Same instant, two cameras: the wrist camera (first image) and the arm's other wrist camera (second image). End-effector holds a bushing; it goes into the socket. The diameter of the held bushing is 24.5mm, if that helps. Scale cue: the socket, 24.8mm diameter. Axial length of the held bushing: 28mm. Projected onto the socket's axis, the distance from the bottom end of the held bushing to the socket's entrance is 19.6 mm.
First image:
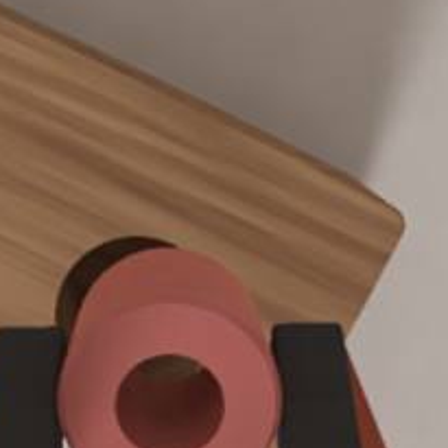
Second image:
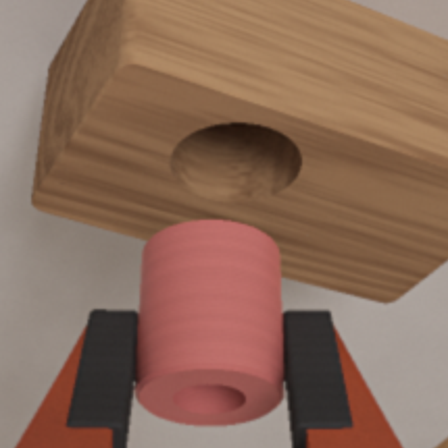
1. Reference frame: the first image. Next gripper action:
Move the bushing 4.6 mm to the left and 2.0 mm toward the bottom of the picture. Then push it straight in.
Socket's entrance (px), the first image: (136, 317)
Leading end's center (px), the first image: (168, 338)
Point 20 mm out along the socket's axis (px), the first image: (133, 353)
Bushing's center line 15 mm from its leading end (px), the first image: (169, 372)
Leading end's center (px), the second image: (210, 258)
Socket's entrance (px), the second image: (236, 164)
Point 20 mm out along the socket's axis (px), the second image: (237, 254)
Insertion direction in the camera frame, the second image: [0.03, -0.76, 0.65]
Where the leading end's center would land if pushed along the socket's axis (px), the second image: (210, 170)
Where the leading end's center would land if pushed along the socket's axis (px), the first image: (167, 304)
